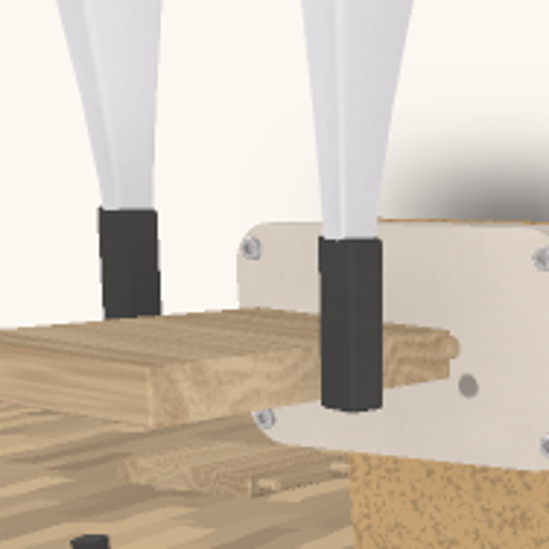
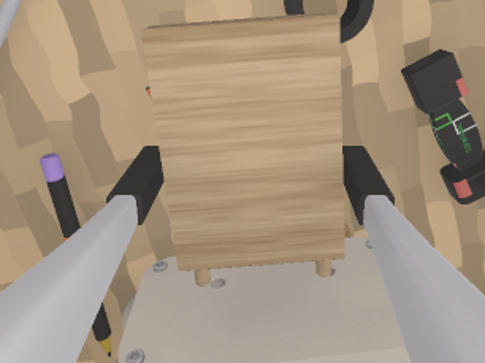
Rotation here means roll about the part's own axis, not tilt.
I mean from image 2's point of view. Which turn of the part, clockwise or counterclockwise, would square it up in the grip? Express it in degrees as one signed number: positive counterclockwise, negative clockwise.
-1
